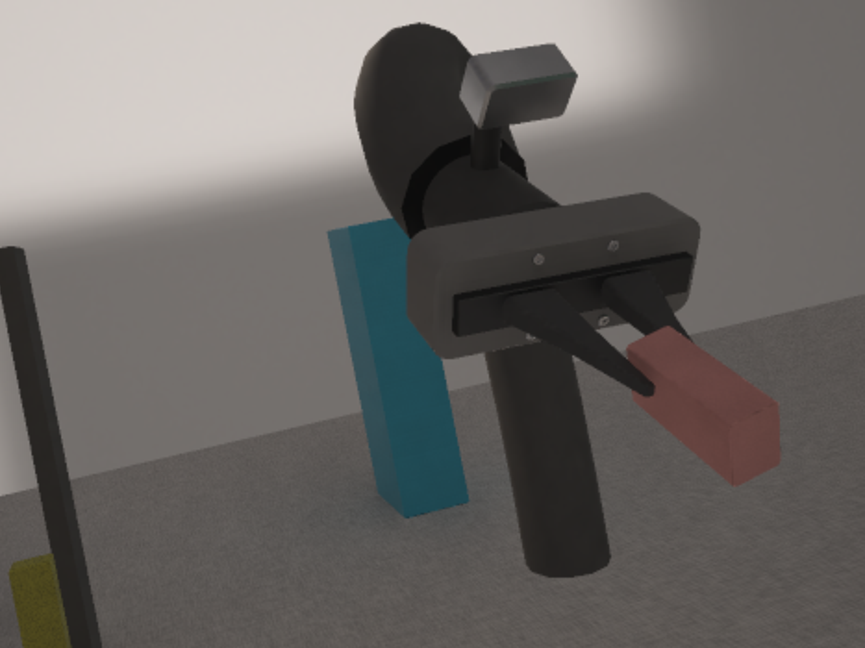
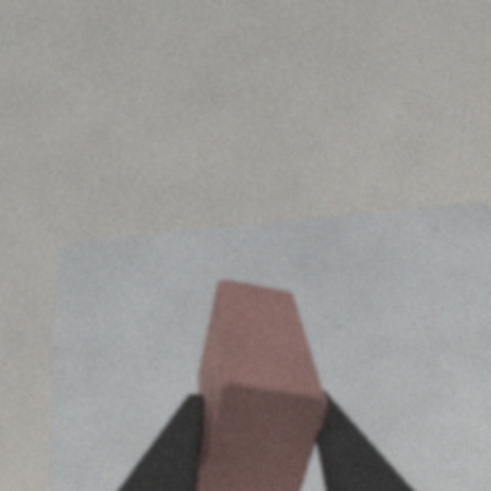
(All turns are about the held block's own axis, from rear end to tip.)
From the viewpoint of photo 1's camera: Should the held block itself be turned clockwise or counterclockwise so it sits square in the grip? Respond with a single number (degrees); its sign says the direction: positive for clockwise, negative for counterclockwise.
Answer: 14.2

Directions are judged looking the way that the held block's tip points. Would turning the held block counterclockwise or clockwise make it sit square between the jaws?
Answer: counterclockwise
